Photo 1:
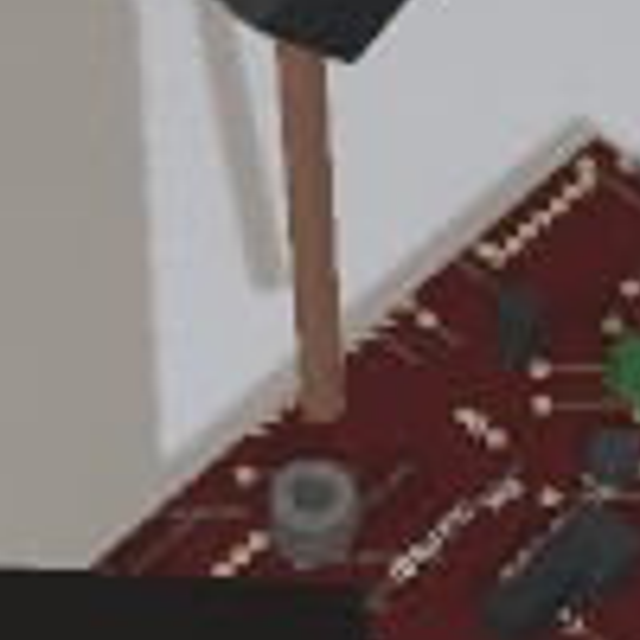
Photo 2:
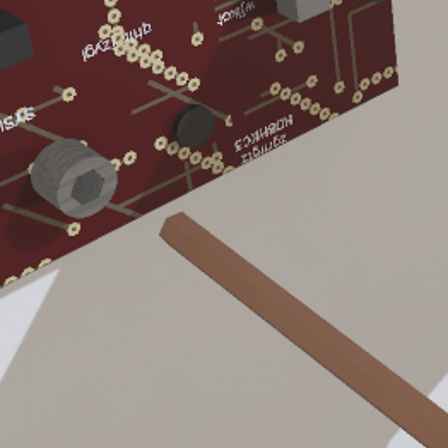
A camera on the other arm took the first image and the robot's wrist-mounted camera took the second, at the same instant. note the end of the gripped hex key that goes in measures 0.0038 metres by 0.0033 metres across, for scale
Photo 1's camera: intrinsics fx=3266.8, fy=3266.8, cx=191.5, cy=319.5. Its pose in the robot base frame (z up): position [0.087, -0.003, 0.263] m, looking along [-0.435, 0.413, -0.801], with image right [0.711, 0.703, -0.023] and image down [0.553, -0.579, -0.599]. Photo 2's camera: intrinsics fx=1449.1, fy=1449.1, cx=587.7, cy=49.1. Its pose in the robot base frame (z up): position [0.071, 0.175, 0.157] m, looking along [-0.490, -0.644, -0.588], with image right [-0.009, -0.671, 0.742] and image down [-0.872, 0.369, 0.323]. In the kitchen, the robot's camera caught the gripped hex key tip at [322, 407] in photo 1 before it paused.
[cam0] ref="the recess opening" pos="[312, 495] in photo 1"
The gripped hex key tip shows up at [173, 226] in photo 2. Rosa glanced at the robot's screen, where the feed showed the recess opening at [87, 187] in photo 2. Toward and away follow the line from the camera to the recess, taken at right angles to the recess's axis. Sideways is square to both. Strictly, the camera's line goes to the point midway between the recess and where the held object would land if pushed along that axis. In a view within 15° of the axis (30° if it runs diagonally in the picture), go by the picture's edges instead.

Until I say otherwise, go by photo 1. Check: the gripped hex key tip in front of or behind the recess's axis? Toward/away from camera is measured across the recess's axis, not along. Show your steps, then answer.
Photo 1: tip at [322, 407], recess at [312, 495]
Photo 2: tip at [173, 226], recess at [87, 187]
Let g be the gap along the axis, d the offset away from photo 1's camera, and s the offset to the right in photo 1
s ≈ 0.7 mm
In photo 1 it looks 7.3 mm out along the axis: 0.56 g + 0.83 d = 7.3
In photo 2 it looks -1.7 mm across the axis (down is positive): 0.99 d + 0.16 s = -1.7
Solving: g = 15.7 mm, d = -1.8 mm
=> In front

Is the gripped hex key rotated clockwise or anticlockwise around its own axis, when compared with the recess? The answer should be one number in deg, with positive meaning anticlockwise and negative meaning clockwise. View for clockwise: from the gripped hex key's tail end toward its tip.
-5

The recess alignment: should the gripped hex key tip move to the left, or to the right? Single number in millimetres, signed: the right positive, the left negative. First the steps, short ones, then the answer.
Tip at [322, 407], recess at [312, 495]
Gap along the axis ≈ 15.9 mm
Pushed straight in, it lands at [321, 513]
Its miss has a component of 8.6 px to the right
Scale that way ≈ 11.51 px/mm
Offset = 8.6 / 11.51 = 0.7 mm
=> -0.7

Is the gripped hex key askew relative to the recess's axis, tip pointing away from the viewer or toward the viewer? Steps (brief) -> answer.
If it were straight, the gripped hex key would be seen about 35° from end-on
It's seen about 38° from end-on
Its tail end leans 38 - 35 = 3° away from the viewer, so its tip points toward the viewer
=> Toward

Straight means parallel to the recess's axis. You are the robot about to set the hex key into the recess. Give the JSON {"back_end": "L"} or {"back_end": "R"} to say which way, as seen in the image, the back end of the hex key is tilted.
{"back_end": "L"}
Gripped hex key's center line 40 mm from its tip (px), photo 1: [302, 72]
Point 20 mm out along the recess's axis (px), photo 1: [314, 359]
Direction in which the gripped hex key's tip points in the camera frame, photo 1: [0.07, 0.64, 0.77]
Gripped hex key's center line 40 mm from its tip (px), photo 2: [432, 426]
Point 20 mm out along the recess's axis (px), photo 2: [191, 260]
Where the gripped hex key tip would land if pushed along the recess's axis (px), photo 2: [91, 170]

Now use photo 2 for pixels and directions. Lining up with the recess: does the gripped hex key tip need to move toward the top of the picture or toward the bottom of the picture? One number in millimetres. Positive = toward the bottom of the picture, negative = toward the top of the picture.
+1.7
